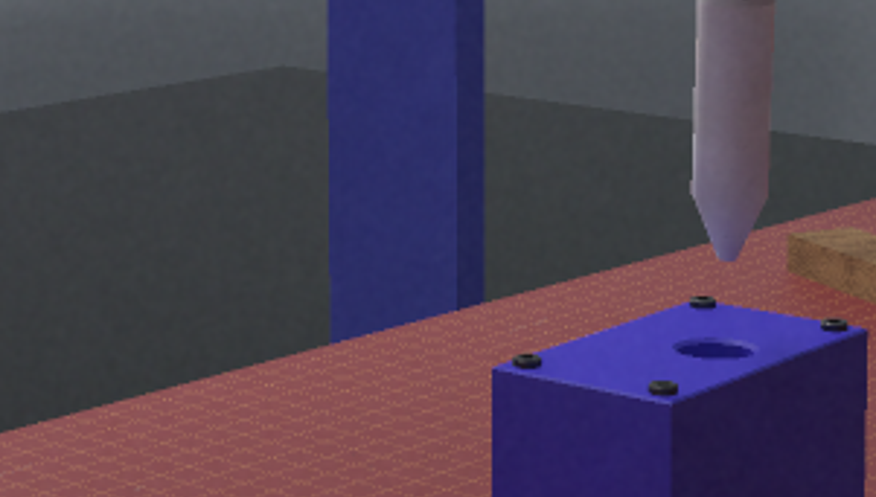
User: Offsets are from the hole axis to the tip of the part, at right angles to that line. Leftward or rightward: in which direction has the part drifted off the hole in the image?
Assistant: Rightward
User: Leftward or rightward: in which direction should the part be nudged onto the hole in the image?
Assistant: Leftward
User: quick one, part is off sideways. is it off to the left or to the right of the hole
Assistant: to the right
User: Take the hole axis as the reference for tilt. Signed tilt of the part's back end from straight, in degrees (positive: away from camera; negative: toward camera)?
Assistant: -4°
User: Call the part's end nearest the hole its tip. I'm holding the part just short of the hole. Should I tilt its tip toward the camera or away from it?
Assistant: Toward the camera.
